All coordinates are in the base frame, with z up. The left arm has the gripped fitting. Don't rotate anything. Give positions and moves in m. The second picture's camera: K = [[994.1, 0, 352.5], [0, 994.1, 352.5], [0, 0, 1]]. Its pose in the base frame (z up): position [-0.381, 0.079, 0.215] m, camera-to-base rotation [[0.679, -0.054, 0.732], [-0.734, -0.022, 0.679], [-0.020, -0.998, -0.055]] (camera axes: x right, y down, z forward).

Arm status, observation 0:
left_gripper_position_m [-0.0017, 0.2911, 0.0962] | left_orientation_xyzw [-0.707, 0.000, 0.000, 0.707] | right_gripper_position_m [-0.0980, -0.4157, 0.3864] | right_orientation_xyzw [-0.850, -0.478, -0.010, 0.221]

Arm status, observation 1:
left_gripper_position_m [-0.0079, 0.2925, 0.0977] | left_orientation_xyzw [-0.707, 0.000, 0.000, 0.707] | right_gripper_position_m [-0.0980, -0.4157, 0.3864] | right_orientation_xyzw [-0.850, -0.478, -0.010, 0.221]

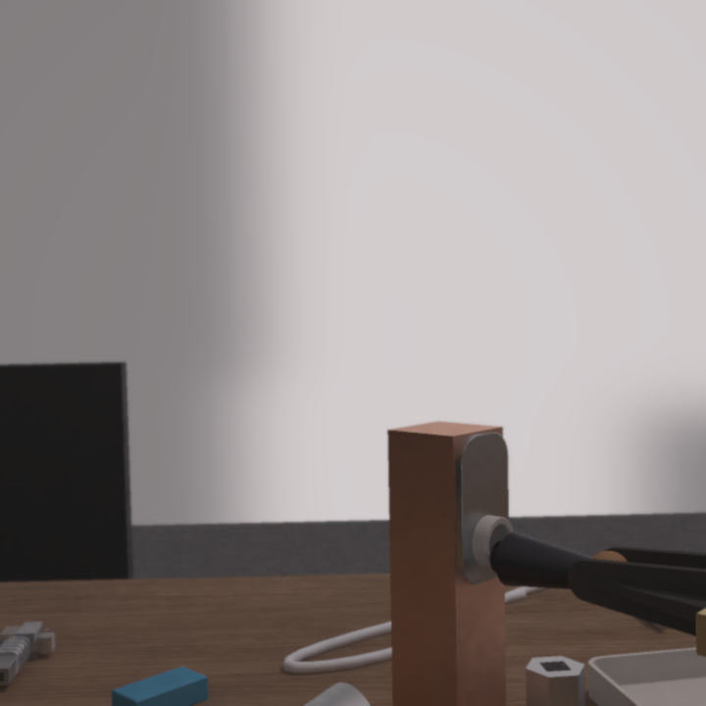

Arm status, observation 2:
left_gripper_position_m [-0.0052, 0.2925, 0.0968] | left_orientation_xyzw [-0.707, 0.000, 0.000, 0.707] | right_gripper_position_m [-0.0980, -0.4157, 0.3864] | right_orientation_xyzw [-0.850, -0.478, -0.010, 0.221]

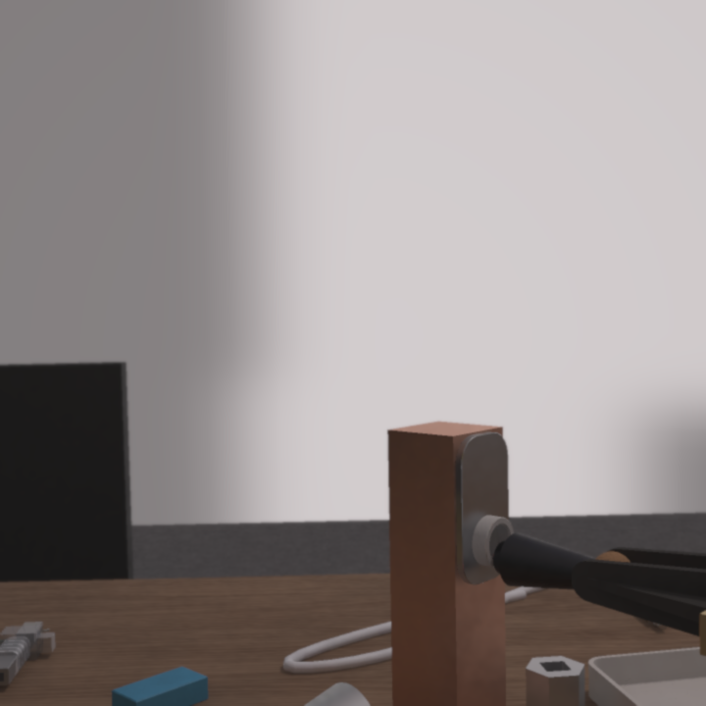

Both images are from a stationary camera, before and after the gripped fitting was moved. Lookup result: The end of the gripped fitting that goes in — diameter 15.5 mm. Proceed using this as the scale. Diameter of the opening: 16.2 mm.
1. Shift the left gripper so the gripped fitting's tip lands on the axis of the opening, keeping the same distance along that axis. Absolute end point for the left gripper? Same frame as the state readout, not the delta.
[-0.0056, 0.2925, 0.1036]
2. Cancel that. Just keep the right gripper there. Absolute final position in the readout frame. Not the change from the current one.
[-0.0980, -0.4157, 0.3864]
